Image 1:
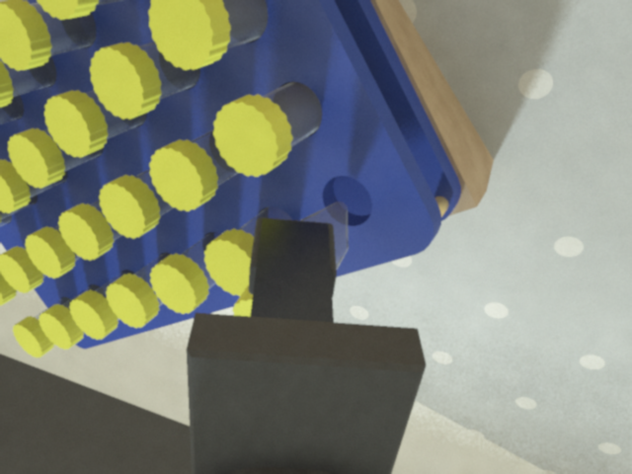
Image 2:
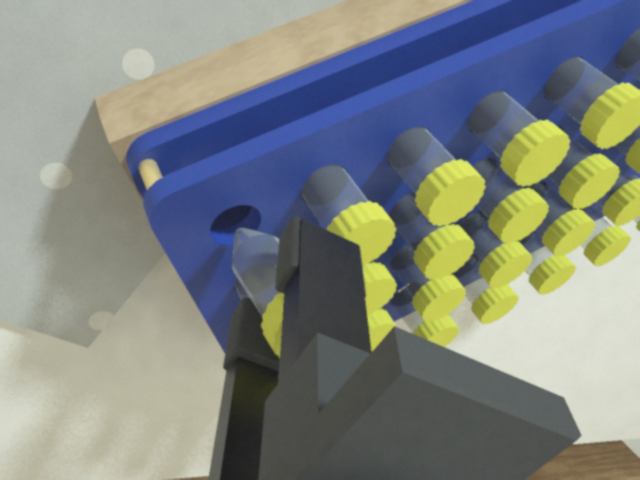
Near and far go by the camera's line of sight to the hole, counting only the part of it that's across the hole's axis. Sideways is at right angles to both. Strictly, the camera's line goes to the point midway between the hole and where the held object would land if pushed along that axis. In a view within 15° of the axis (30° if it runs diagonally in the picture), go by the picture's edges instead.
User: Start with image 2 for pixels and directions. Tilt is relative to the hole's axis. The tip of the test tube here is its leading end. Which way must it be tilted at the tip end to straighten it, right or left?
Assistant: right

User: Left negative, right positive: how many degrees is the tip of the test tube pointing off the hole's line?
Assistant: -5.0°

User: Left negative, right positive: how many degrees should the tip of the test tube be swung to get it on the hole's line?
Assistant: 5.0°

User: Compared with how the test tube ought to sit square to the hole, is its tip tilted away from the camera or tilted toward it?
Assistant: Away from the camera

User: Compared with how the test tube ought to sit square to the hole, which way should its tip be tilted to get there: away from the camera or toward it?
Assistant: Toward it
